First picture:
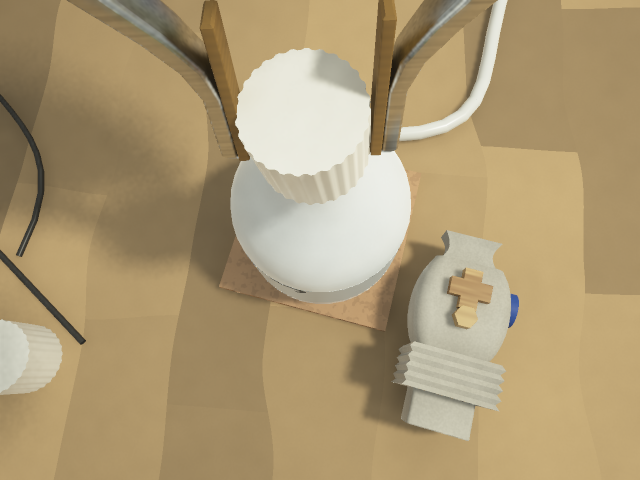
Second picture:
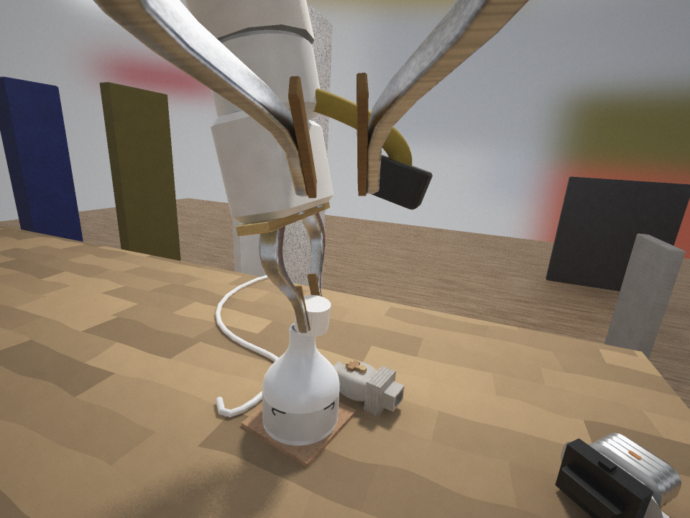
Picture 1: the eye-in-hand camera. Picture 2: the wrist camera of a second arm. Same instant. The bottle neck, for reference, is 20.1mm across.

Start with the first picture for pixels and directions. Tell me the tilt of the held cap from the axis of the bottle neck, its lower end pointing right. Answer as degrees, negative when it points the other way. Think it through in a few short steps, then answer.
Lower end at (313, 150)
20 mm back along its center line: (302, 111)
If it were straight, that would be at (309, 102)
The difference has a component of 7.4 px left
At about 5.27 px/mm, that's 7.4 / 5.27 = 1.4 mm
Its top leans asin(1.4 / 20) = 4° that way, so its lower end points right
=> 4
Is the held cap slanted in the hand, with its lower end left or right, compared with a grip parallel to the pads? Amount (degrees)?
4° right
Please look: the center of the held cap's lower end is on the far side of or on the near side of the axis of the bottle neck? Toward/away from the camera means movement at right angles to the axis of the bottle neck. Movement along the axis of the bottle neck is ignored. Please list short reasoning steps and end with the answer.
The first picture: lower end at (313, 150), bottle neck at (313, 127)
The second picture: lower end at (311, 327), bottle neck at (302, 327)
Let g be the gap along the axis, d the offset away from the first picture's camera, and s the offset to the right in the first picture
s ≈ -0.5 mm
In the first picture it looks -5.3 mm out along the axis: 0.49 g + 0.87 d = -5.3
In the second picture it looks 0.2 mm out along the axis: 0.89 g + 0.15 d + 0.44 s = 0.2
Solving: g = 1.7 mm, d = -7.0 mm
=> Near side
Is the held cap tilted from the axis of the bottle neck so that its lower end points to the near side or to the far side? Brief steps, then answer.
If it were straight, the held cap would be seen about 27° from end-on
It's seen about 22° from end-on
Its top leans 27 - 22 = 5° to the near side, so its lower end points to the far side
=> Far side
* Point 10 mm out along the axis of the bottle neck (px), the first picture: (311, 104)
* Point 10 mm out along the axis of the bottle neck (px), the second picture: (302, 315)
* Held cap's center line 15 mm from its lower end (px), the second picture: (313, 309)
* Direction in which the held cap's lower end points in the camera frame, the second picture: [-0.12, 0.92, 0.37]
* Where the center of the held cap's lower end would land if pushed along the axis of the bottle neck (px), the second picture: (311, 328)
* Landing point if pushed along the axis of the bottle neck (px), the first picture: (314, 153)
